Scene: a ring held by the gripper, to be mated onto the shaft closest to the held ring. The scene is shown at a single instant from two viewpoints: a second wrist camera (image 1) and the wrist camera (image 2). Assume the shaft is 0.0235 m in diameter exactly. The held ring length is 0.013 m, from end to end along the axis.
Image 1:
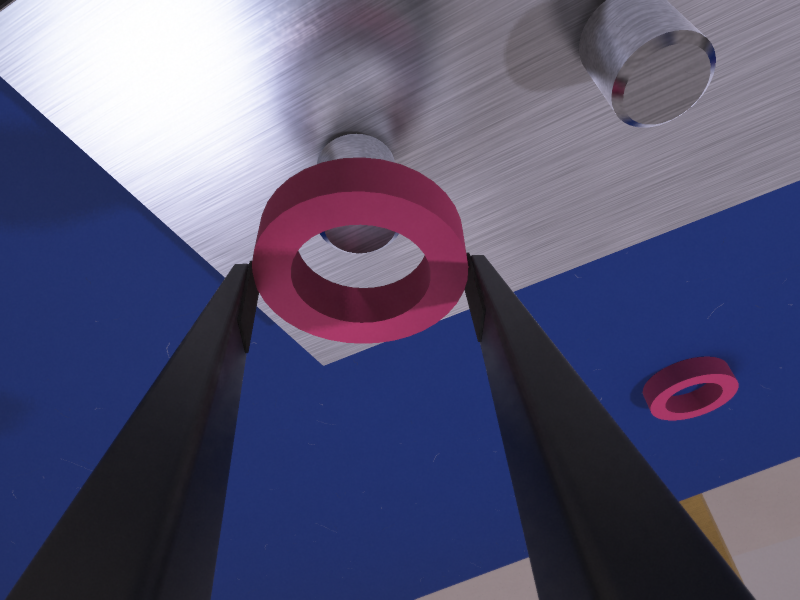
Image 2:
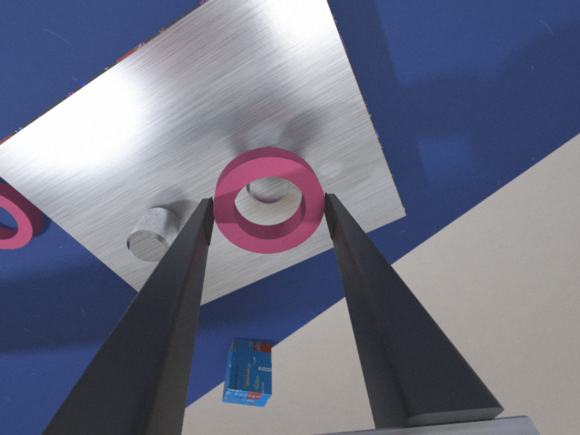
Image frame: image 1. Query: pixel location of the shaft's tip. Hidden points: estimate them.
[360, 226]
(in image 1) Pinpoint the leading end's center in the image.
[362, 243]
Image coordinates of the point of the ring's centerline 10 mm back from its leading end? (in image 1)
[361, 270]
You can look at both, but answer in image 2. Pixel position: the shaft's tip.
[268, 187]
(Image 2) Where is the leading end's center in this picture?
[268, 197]
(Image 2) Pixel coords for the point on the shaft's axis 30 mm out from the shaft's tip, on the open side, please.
[268, 218]
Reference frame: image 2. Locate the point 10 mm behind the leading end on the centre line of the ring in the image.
[269, 207]
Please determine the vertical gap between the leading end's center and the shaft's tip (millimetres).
8 mm
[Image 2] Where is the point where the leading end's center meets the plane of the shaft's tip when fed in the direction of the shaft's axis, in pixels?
[268, 189]
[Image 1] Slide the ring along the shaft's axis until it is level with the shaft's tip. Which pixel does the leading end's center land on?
[360, 222]
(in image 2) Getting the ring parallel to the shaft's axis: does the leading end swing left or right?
right
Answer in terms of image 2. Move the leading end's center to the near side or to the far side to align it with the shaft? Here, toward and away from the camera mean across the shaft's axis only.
near side
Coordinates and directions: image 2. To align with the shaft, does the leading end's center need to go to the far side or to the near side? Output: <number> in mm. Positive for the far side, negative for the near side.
-1
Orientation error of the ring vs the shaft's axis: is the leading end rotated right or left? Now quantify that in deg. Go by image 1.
right, 4°
